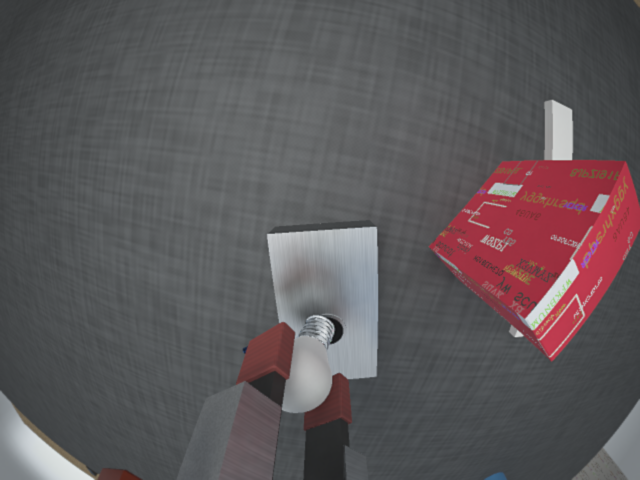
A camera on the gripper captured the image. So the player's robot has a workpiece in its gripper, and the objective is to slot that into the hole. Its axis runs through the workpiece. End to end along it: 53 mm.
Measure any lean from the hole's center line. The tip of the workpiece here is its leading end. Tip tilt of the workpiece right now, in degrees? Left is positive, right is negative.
-16°
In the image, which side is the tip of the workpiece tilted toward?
Right
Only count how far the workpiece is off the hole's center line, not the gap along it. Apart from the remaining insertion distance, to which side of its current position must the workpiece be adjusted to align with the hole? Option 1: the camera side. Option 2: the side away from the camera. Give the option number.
2
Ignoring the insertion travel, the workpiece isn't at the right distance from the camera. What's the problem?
It's too close to the camera.
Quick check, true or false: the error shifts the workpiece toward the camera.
True
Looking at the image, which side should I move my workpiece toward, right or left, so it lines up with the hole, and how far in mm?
Right, 4 mm
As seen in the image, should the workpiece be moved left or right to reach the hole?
Right
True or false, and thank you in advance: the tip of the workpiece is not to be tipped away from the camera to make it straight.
False
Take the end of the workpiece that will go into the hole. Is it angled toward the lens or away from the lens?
Toward the lens
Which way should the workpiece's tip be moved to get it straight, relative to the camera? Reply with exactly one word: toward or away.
away
